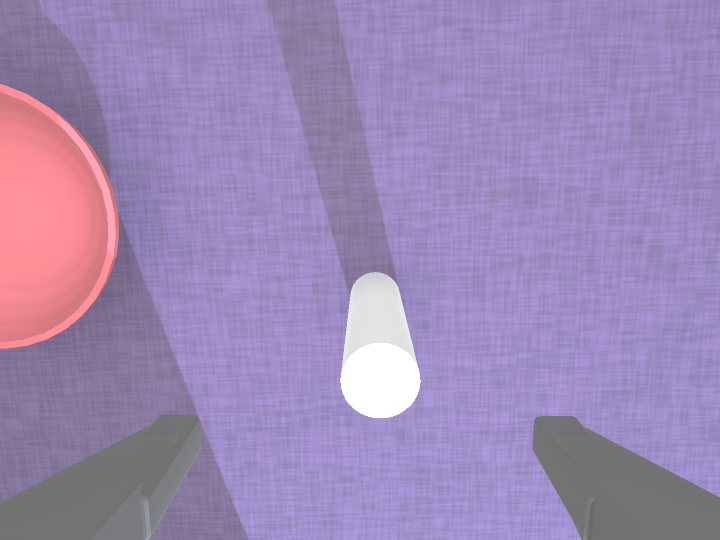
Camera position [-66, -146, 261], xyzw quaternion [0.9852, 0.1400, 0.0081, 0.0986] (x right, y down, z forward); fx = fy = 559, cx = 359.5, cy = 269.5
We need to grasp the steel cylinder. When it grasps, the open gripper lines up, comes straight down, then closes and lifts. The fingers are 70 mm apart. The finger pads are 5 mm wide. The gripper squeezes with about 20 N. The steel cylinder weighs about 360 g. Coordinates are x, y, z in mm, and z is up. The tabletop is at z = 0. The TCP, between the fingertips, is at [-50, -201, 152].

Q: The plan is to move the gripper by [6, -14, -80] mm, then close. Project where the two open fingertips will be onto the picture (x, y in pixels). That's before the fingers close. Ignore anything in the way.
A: [273, 364] and [469, 364]

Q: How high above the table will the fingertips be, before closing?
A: 72 mm

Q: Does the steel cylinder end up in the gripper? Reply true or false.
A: true

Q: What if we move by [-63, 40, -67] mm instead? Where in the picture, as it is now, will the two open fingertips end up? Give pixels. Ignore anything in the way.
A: [93, 161] and [318, 161]

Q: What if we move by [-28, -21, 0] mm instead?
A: [55, 484] and [378, 485]

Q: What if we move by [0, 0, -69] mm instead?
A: [261, 332] and [471, 332]

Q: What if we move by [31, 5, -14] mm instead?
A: [350, 417] and [647, 419]
